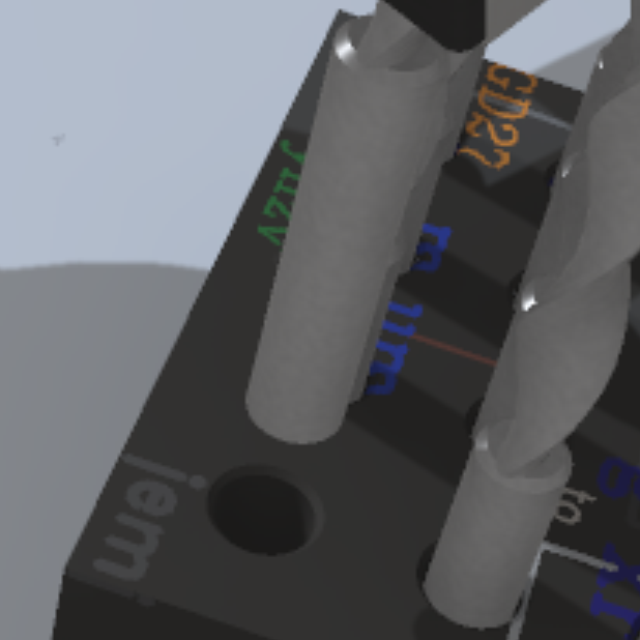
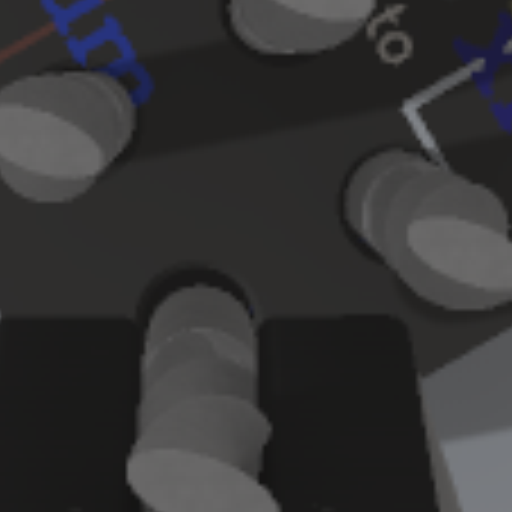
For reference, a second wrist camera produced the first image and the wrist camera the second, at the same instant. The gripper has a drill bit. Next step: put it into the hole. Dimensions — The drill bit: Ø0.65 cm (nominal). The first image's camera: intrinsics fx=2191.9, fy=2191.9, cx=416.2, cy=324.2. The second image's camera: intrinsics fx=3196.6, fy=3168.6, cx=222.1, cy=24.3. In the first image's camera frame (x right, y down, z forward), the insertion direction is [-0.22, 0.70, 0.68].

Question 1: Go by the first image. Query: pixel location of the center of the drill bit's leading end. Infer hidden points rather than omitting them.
(293, 413)

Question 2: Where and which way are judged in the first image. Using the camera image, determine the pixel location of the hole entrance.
(265, 509)

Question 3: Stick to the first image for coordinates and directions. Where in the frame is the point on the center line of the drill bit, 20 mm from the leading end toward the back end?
(354, 187)

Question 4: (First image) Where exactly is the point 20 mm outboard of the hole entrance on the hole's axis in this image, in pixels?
(321, 304)

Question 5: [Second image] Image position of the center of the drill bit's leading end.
(200, 337)

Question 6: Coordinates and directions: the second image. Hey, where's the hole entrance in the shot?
(198, 323)

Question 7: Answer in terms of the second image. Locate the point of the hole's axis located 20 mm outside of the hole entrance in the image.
(198, 351)

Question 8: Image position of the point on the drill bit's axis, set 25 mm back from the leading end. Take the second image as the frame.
(201, 379)

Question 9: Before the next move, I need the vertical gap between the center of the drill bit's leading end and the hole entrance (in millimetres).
10.1

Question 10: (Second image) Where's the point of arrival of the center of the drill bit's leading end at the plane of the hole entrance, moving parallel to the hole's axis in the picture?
(200, 324)

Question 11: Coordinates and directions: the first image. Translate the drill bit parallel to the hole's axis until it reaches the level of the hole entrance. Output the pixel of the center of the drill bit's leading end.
(266, 511)
